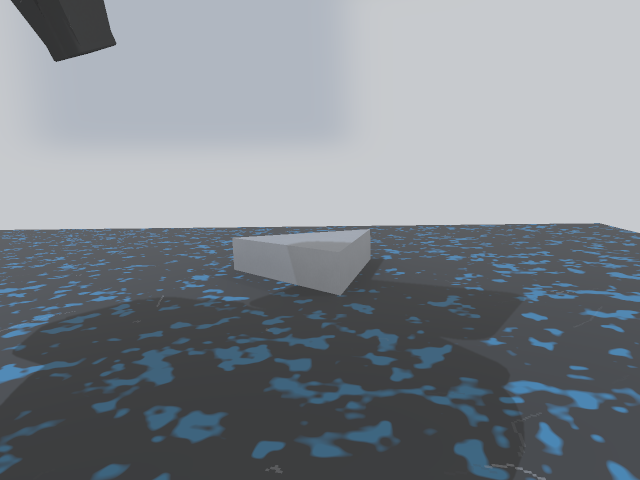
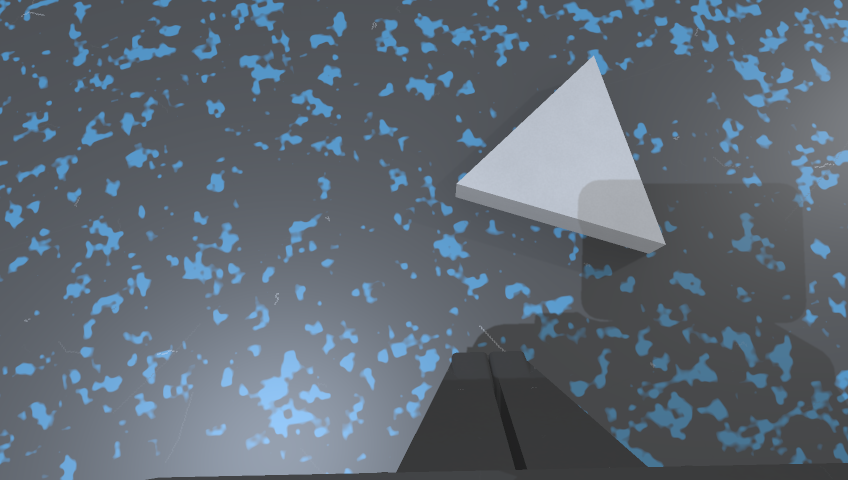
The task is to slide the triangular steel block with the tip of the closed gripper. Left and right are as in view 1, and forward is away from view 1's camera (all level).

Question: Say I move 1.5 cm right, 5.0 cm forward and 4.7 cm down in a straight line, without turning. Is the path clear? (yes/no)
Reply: yes
